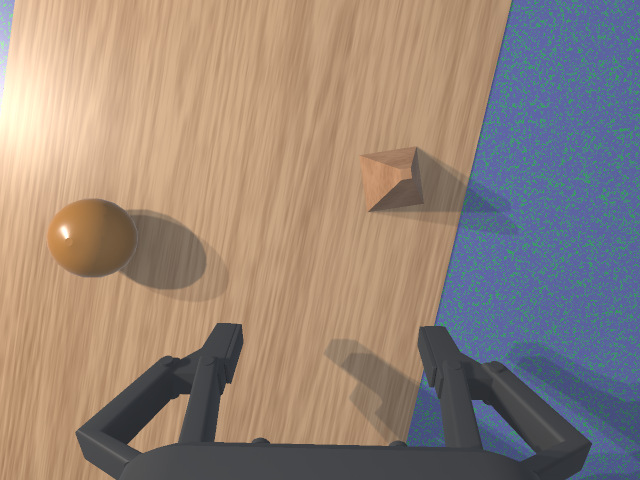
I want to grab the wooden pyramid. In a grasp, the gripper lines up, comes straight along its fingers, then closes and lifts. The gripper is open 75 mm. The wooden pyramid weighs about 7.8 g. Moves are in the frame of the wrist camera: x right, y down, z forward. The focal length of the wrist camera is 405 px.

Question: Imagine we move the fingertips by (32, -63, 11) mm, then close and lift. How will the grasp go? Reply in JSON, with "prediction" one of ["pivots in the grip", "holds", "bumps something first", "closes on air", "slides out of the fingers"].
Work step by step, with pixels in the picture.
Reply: Open fingertips: (317, 189) and (482, 190)
Their height above the table: 20 mm
Way in: clear.
The fingers overlap it by 11 mm from their tips.
Width at the pads: 16 mm
Once gripped, the pads press on it about 20° from head-on.
Weight: about 7.8 g
Center of mass: (395, 178)
The pads can hold that.
Answer: {"prediction": "holds"}
